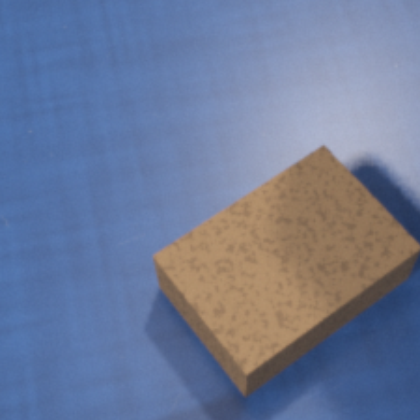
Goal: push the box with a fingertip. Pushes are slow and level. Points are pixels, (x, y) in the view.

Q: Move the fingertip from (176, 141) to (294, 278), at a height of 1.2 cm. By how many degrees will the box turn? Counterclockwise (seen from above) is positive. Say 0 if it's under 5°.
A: 0
